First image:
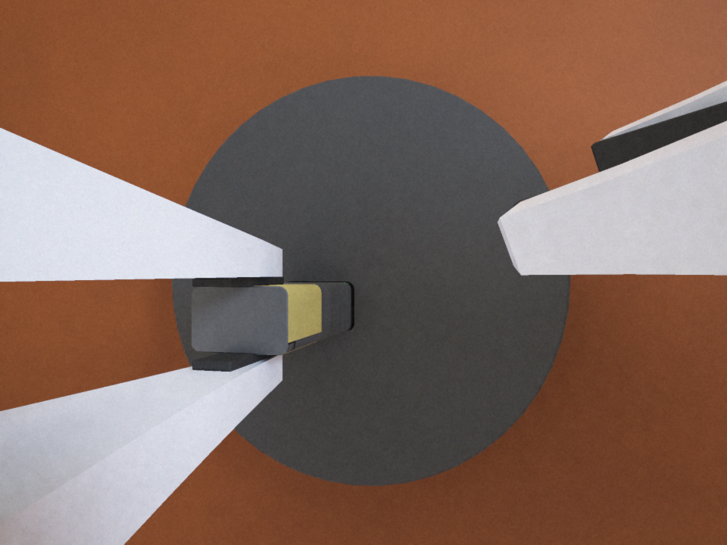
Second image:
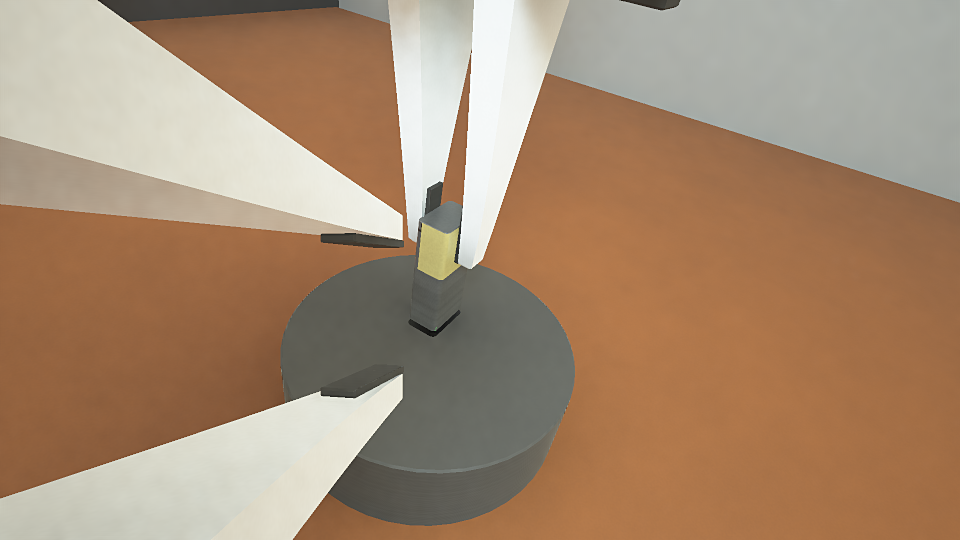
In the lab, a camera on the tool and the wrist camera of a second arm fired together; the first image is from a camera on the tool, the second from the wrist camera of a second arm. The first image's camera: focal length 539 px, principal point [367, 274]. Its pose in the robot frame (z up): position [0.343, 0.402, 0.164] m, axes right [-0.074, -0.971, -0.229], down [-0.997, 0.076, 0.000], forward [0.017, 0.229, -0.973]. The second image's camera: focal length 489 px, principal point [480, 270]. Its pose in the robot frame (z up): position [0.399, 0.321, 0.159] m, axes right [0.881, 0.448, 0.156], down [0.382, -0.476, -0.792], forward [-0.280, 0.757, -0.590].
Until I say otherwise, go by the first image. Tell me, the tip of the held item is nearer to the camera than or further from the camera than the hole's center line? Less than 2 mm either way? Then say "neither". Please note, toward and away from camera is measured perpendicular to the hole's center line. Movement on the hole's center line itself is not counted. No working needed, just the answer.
neither
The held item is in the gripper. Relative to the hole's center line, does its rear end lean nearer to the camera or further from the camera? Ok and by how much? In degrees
0°
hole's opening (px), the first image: [318, 305]
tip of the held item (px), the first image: [315, 306]
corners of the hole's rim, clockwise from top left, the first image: [283, 281], [354, 281], [354, 331], [283, 329]
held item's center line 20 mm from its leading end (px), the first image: [285, 311]
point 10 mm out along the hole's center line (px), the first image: [304, 308]
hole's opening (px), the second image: [434, 316]
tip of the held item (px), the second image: [435, 312]
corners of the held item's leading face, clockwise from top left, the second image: [407, 317], [436, 293], [462, 306], [434, 332]
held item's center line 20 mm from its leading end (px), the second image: [441, 270]
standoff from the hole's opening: 2.6 mm
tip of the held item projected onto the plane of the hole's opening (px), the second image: [434, 317]
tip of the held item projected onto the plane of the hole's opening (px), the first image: [318, 305]
